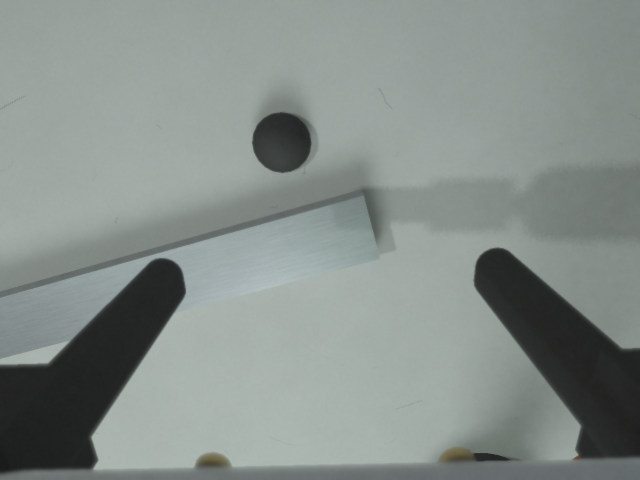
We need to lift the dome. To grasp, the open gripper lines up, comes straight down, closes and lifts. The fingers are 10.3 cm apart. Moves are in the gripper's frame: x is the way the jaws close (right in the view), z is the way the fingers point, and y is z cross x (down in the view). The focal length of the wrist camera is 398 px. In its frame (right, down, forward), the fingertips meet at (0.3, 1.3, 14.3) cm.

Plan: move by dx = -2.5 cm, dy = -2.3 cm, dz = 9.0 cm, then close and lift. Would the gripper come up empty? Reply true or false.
true

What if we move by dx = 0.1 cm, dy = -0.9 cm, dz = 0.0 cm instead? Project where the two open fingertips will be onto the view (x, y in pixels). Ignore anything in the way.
(185, 258) and (479, 248)

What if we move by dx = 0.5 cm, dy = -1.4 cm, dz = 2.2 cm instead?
(211, 223) and (470, 215)
